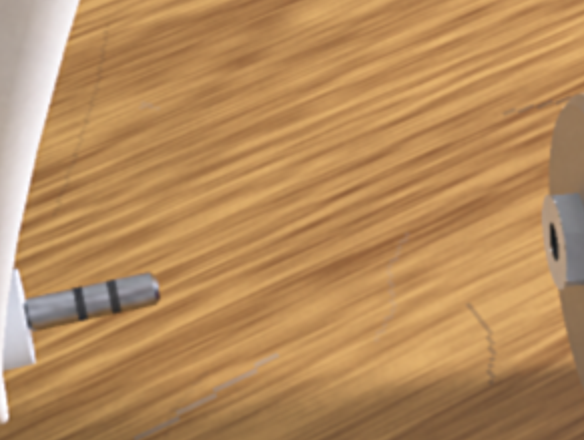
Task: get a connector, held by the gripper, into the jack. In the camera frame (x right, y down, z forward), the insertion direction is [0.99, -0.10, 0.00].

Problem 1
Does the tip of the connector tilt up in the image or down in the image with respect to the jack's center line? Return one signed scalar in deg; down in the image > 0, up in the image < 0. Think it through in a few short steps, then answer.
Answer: Tip at (158, 287)
10 mm back along its center line: (63, 307)
If it were straight, that would be at (62, 297)
The difference has a component of 10.5 px down in the image
At about 9.79 px/mm, that's 10.5 / 9.79 = 1.1 mm
Its tail end leans asin(1.1 / 10) = 6° that way, so its tip points up in the image
So: -6
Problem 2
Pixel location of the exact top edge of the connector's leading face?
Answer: (155, 275)
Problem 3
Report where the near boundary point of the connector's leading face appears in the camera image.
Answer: (158, 287)
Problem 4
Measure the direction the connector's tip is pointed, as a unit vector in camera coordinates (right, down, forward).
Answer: [0.98, -0.20, 0.09]
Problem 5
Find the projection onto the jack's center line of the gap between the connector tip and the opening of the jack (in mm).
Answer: 41.1
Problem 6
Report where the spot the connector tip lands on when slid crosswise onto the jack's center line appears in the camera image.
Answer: (156, 283)
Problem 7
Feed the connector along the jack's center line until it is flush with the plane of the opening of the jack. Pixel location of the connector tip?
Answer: (550, 246)
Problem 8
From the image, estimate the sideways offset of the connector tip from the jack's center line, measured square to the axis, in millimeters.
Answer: 2.1
